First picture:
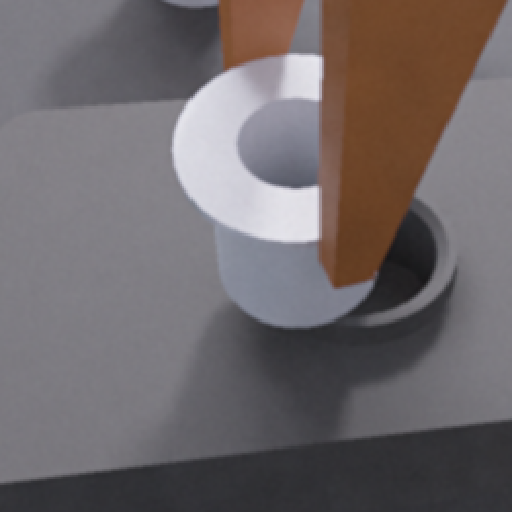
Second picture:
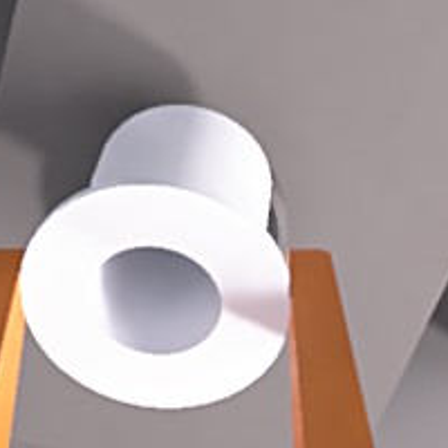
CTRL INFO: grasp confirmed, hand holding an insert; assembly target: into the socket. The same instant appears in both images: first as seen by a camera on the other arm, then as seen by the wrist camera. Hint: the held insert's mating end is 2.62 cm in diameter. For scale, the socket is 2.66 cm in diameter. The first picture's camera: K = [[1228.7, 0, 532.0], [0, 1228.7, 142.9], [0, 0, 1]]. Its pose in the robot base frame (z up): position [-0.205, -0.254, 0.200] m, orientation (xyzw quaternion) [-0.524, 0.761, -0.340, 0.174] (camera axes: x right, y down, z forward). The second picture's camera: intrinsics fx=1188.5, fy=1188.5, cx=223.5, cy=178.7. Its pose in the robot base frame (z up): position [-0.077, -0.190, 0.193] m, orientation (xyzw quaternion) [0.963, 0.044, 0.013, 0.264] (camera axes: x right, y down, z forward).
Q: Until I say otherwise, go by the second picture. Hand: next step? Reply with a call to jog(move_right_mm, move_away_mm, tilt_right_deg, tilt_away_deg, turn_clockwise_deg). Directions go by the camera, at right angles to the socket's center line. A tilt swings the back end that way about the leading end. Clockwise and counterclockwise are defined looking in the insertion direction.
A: jog(0.5, 11.0, 6, 0, 0)
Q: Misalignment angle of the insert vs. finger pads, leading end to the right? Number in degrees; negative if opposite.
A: 6
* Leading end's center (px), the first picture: (299, 259)
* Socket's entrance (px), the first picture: (361, 247)
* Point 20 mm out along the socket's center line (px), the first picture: (360, 167)
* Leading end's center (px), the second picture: (183, 181)
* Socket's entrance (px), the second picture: (184, 235)
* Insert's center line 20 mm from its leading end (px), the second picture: (165, 255)
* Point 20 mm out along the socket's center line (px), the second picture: (180, 311)
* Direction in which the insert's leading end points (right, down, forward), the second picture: [0.09, -0.51, 0.86]
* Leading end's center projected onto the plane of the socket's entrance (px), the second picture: (184, 175)
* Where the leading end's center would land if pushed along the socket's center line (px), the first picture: (300, 266)
